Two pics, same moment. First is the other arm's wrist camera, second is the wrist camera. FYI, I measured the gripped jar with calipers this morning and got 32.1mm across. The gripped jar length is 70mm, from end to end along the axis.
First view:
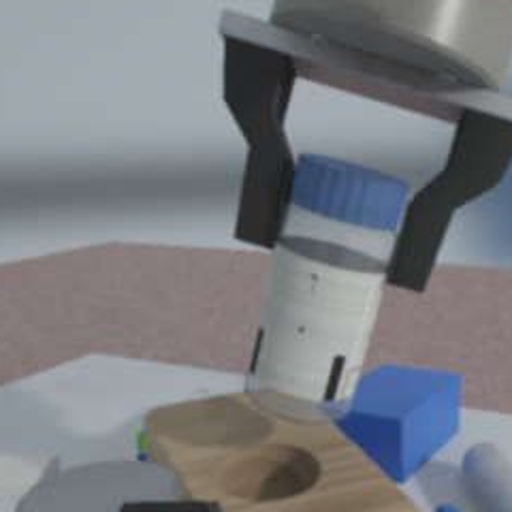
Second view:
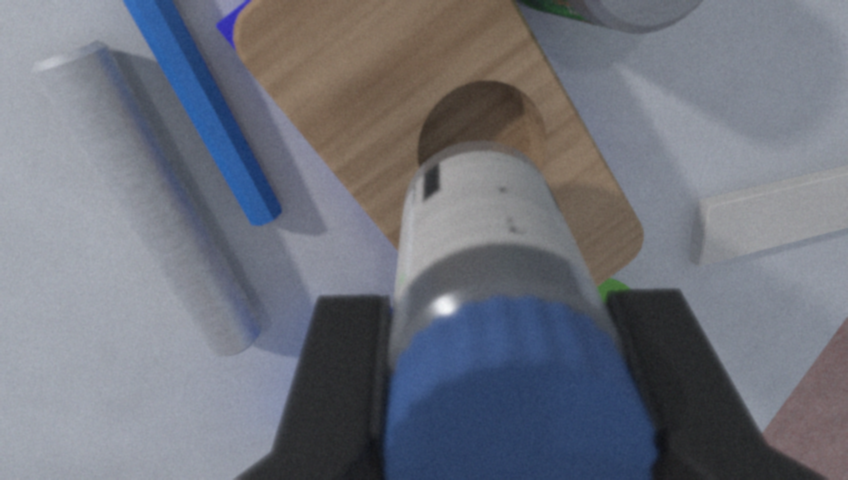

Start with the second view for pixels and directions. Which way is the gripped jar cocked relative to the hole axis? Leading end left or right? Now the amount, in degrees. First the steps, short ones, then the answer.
Leading end at (476, 207)
50 mm back along its center line: (500, 352)
If it were straight, that would be at (577, 315)
The difference has a component of 70.5 px left
At about 6.63 px/mm, that's 70.5 / 6.63 = 10.6 mm
Its tail end leans asin(10.6 / 50) = 12° that way, so its leading end points right
=> 12° right
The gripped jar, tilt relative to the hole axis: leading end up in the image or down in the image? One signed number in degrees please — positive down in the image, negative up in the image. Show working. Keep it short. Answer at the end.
Leading end at (476, 207)
50 mm back along its center line: (500, 352)
If it were straight, that would be at (577, 315)
The difference has a component of 34.5 px down in the image
At about 6.11 px/mm, that's 34.5 / 6.11 = 5.6 mm
Its tail end leans asin(5.6 / 50) = 6° that way, so its leading end points up in the image
=> -6
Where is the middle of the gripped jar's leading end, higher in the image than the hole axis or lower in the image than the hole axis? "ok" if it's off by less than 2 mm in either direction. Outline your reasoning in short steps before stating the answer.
Leading end at (476, 207), hole at (483, 149)
Gap along the axis ≈ 19.4 mm
Pushed straight in, it lands at (454, 183)
Its miss has a component of 32.7 px down in the image
Scale that way ≈ 3.9 px/mm
Offset = 32.7 / 3.9 = 8.4 mm
=> lower
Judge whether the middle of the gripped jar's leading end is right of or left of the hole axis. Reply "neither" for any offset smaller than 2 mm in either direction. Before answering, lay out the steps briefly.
Leading end at (476, 207), hole at (483, 149)
Gap along the axis ≈ 19.4 mm
Pushed straight in, it lands at (454, 183)
Its miss has a component of 27.9 px left
Scale that way ≈ 3.85 px/mm
Offset = 27.9 / 3.85 = 7.2 mm
=> left
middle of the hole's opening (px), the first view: (266, 470)
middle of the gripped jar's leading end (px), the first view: (295, 403)
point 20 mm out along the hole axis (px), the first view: (264, 411)
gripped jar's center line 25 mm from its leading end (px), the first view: (314, 325)
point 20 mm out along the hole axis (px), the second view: (510, 169)
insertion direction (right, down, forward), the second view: [-0.20, -0.36, 0.91]
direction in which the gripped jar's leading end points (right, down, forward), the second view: [0.01, -0.47, 0.88]
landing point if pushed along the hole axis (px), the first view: (295, 458)
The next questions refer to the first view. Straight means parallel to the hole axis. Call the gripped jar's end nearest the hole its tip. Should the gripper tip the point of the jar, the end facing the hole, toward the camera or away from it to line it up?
Away from it
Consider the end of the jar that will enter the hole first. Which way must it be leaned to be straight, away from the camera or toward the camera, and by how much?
Away from the camera, 4°
